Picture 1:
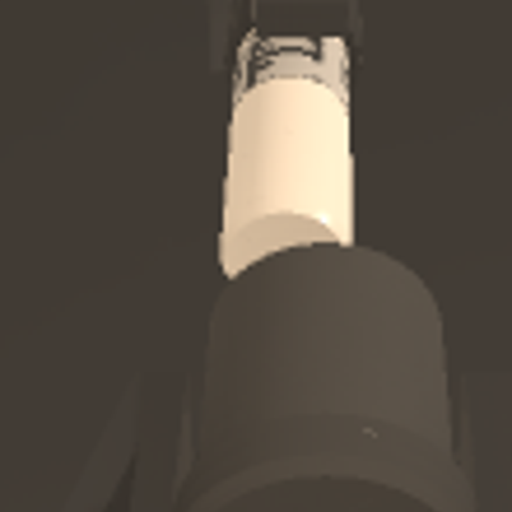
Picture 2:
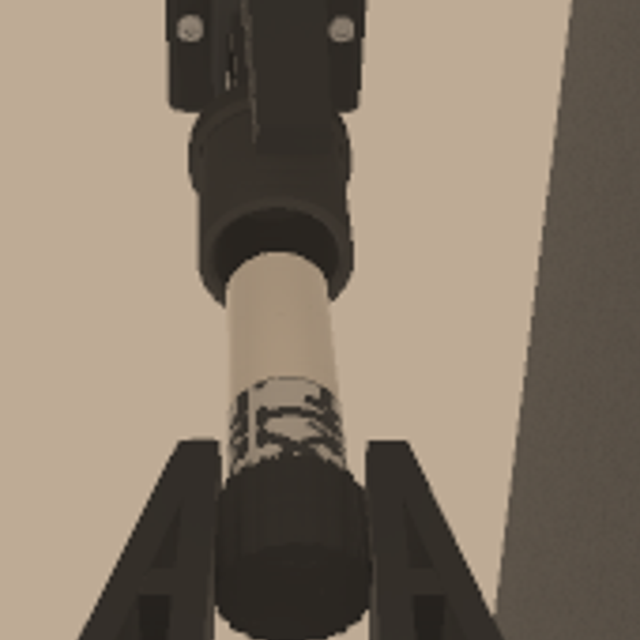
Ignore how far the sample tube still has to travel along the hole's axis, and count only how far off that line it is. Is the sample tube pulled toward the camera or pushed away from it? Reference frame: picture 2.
pulled
